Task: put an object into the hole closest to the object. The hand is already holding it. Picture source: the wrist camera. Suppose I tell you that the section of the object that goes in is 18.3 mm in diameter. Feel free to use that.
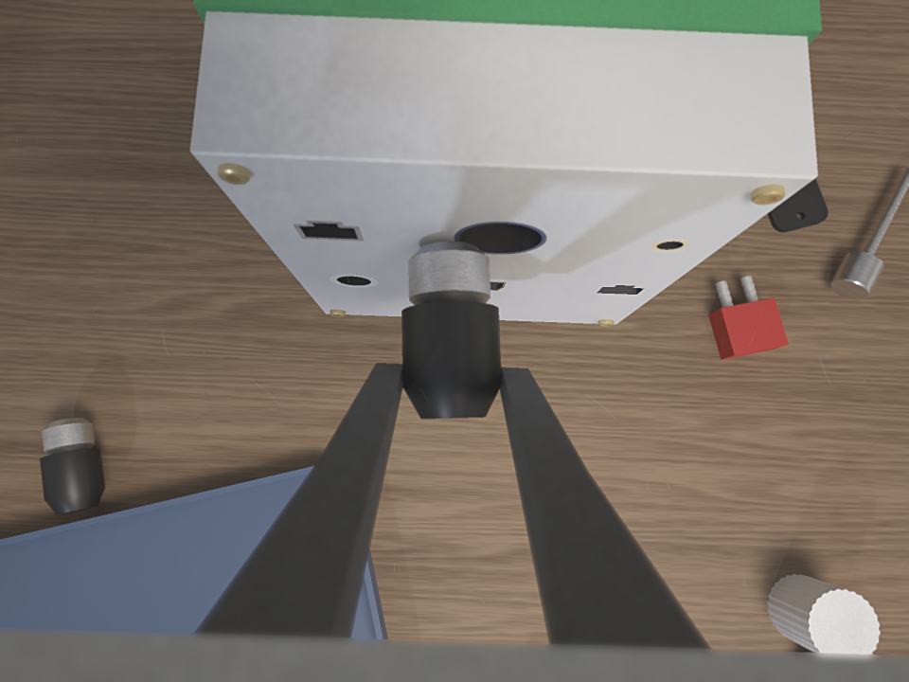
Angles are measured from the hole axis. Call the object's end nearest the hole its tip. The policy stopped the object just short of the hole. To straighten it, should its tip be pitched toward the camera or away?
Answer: Its tip should be pitched away from the camera.
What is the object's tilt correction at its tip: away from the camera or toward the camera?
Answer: The tip needs 3.3° away from the camera.
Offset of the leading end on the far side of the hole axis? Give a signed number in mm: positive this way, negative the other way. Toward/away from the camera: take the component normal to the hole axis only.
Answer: 2
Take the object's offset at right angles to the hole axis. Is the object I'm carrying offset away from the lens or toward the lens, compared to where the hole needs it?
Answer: It's offset away from the lens.
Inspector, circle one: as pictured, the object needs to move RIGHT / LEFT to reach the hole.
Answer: Right
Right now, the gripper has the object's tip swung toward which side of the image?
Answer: Left
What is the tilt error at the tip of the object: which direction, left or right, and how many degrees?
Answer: Left, 3.5°
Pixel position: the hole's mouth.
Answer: (500, 239)
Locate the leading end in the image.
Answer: (448, 249)
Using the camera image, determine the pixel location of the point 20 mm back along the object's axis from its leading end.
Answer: (450, 337)
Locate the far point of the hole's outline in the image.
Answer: (498, 252)
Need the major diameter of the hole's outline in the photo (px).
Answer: 83
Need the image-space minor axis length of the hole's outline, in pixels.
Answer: 30
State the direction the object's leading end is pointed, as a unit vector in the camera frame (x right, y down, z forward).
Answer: [-0.03, -0.99, 0.12]
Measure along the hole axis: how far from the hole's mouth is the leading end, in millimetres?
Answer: 2 mm
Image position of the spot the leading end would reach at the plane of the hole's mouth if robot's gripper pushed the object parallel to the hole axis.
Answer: (448, 240)
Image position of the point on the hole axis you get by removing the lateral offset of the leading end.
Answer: (500, 248)
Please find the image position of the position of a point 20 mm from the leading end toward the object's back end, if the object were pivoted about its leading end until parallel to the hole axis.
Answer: (445, 336)
